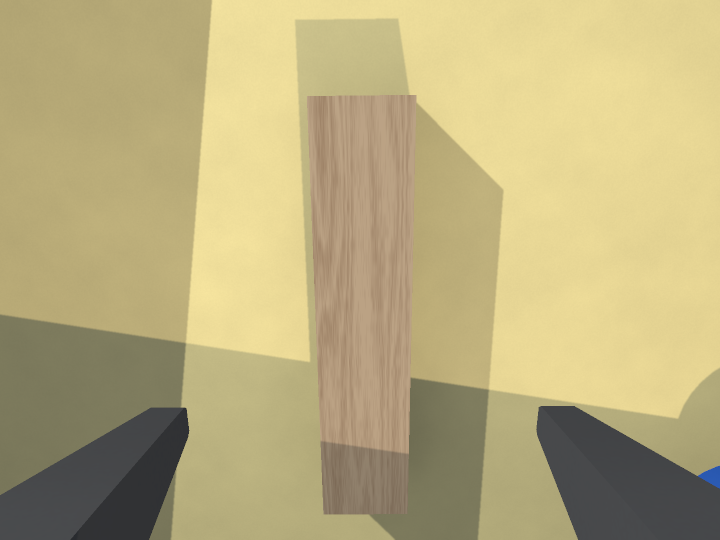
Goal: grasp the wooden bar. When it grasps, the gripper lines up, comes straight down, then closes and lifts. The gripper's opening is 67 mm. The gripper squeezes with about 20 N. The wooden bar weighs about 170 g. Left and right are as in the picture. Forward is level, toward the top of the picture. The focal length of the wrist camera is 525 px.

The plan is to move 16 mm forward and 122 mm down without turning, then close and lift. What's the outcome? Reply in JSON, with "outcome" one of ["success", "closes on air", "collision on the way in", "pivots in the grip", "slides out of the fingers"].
{"outcome": "closes on air"}

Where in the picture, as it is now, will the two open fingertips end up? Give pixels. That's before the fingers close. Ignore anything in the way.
[278, 211] and [444, 210]

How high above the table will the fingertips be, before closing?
42 mm

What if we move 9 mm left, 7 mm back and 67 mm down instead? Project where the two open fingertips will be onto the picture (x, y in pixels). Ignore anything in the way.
[229, 316] and [440, 315]

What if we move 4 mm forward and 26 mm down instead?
[220, 343] and [504, 342]

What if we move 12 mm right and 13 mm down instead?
[263, 384] and [575, 383]
